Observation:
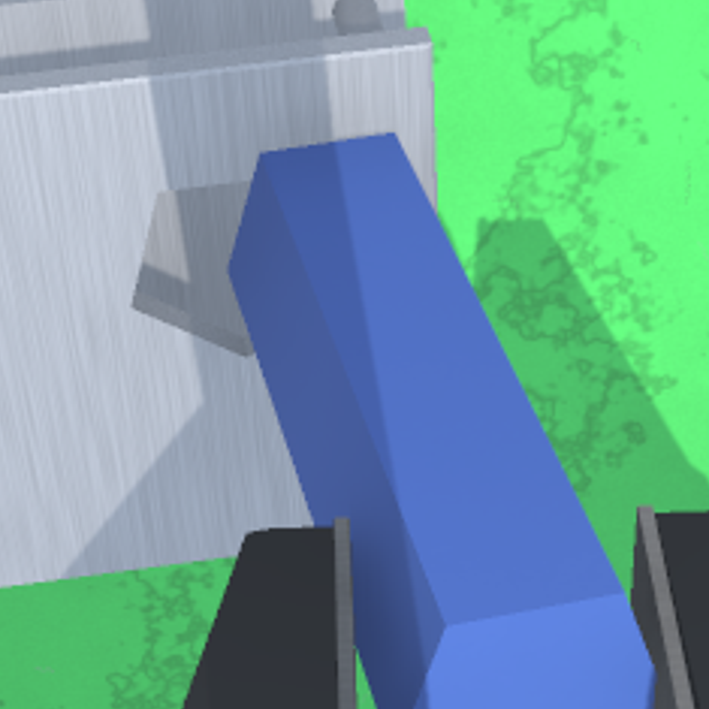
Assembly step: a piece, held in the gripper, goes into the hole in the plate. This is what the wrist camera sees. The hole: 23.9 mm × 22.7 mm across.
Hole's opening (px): (237, 264)
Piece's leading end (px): (331, 223)
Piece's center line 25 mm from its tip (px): (389, 359)
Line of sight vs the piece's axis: 34°
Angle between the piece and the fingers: 12°
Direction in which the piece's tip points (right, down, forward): [-0.22, -0.62, 0.75]
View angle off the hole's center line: 34°
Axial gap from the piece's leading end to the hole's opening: 1.7 mm
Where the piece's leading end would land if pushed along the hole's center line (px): (329, 214)
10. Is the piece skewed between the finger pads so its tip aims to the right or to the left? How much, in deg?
12° left
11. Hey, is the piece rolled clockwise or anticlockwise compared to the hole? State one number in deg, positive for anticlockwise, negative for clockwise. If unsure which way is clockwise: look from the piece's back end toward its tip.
-1
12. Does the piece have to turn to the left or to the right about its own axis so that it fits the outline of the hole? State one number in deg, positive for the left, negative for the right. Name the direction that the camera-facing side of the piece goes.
1
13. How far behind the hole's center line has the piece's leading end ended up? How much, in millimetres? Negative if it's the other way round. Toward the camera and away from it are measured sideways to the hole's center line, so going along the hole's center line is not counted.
-3.8
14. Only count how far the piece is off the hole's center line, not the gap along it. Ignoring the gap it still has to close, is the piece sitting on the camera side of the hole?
Yes
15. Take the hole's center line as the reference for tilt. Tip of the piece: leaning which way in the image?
Left
